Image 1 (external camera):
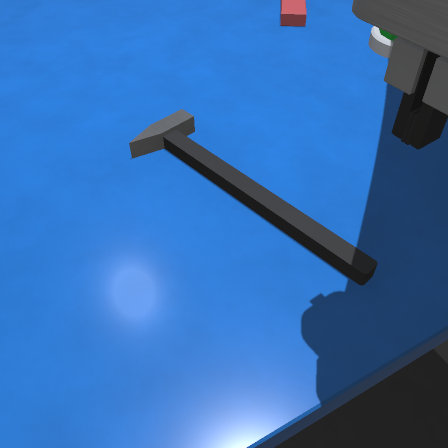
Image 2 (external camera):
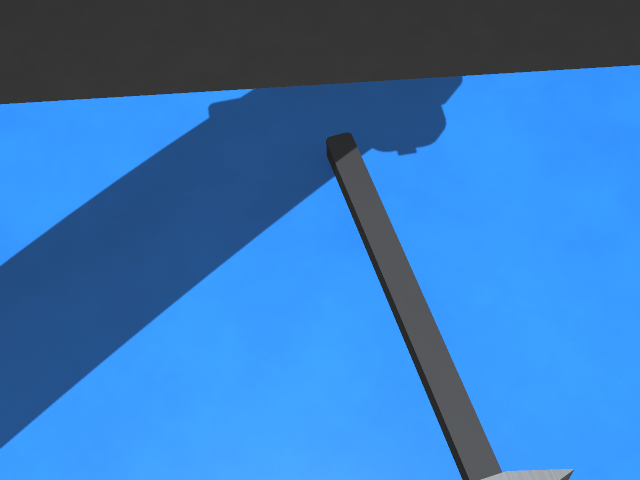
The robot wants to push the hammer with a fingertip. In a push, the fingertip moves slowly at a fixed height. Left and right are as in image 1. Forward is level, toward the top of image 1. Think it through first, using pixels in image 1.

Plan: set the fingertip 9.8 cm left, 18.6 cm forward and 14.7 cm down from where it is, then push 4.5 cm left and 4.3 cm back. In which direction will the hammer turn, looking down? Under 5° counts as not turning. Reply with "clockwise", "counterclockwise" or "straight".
Center of mass: [180, 142]
Path: [228, 147] to [183, 174]
Looking along the push, its line passes 4.2 cm left of the center of mass.
Pushing on the left turns it clockwise.
Answer: clockwise
